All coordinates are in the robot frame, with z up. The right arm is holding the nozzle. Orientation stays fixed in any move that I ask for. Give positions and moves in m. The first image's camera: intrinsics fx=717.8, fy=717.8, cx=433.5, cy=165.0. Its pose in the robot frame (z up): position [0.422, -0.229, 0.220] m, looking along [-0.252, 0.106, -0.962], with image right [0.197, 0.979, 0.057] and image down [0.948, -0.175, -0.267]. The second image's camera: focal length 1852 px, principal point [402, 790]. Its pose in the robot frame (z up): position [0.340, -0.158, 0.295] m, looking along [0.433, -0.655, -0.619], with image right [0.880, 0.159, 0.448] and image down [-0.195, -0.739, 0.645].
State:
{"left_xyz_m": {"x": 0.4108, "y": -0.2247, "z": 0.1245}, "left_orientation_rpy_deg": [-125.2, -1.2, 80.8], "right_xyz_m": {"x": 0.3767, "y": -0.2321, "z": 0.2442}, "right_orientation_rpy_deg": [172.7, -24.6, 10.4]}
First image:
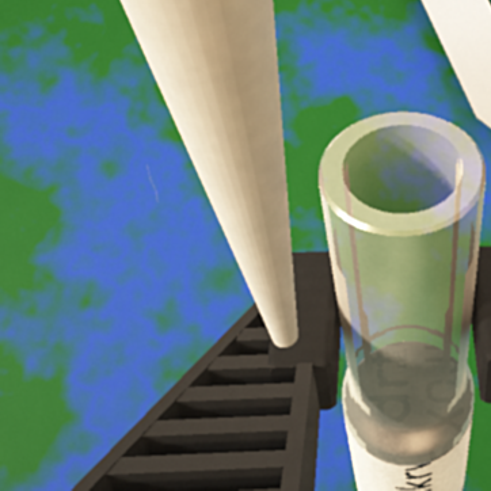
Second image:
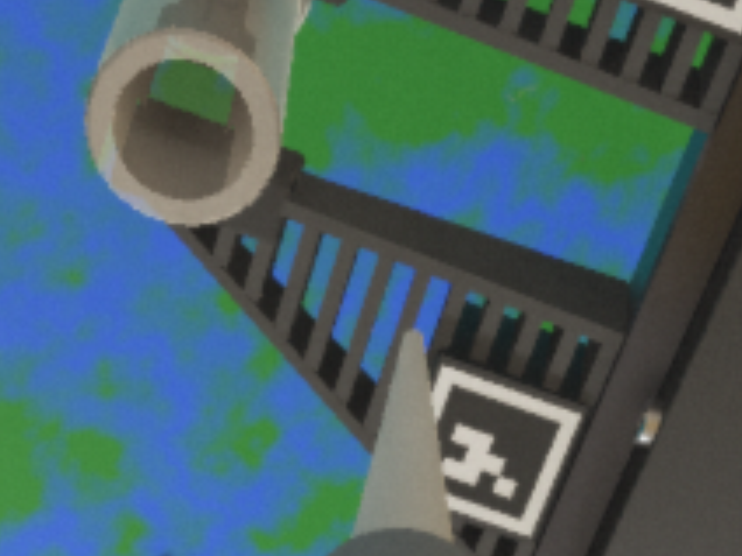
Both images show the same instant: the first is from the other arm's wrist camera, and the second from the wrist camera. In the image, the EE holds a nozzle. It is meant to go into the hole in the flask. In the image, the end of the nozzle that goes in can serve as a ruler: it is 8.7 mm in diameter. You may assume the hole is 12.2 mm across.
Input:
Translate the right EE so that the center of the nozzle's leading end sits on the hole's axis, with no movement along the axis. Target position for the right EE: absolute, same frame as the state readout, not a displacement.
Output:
{"x": 0.3574, "y": -0.2201, "z": 0.2336}
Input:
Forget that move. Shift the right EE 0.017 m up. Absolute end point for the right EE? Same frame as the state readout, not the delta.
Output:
{"x": 0.3767, "y": -0.2321, "z": 0.2612}
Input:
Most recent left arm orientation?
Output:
[-125.2, -1.2, 80.8]
